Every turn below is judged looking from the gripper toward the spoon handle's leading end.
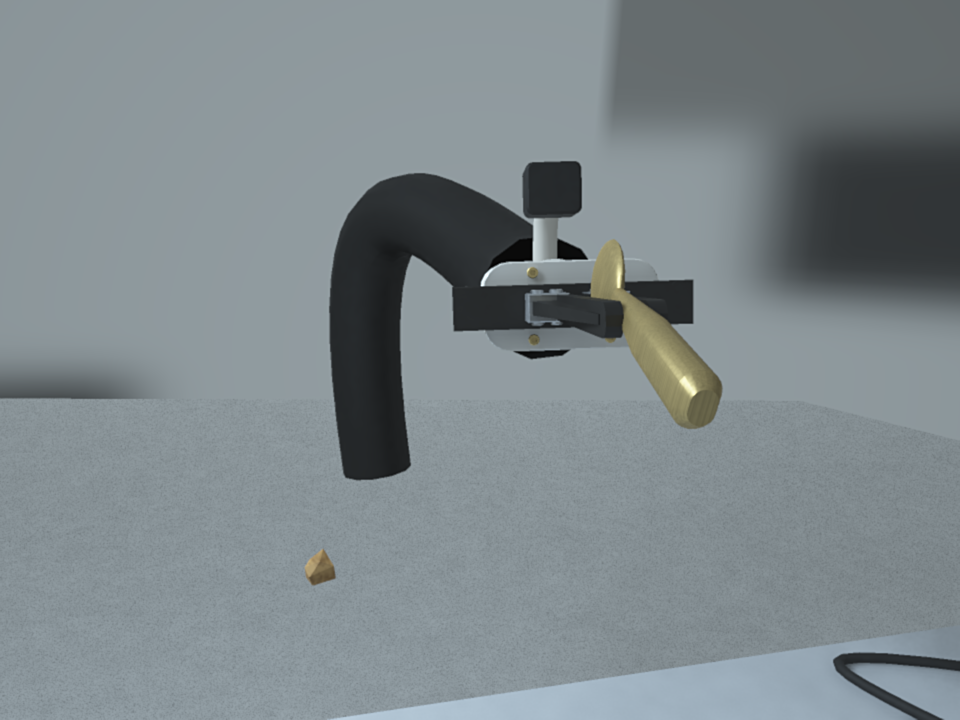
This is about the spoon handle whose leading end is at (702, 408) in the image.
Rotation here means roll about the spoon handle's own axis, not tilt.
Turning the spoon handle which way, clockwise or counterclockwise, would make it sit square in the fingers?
Clockwise
